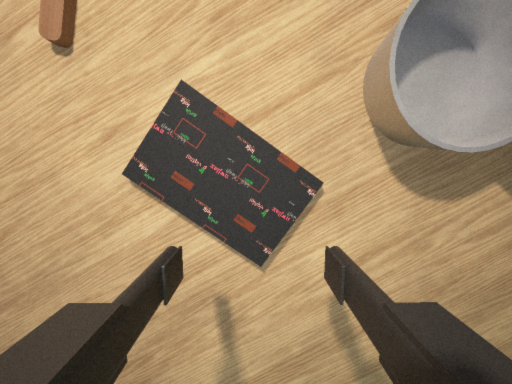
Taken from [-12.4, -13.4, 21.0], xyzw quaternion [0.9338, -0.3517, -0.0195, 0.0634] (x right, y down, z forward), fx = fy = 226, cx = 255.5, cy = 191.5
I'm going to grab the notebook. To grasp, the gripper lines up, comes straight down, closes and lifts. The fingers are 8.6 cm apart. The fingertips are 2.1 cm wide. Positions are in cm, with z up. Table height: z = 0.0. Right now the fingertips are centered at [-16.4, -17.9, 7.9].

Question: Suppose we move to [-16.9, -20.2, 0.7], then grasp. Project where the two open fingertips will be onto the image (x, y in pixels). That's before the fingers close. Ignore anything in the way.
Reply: [219, 249] and [311, 249]

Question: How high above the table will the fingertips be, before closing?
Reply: 0.7 cm

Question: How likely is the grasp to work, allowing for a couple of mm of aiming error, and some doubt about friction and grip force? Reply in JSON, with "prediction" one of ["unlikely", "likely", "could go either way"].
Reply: {"prediction": "unlikely"}
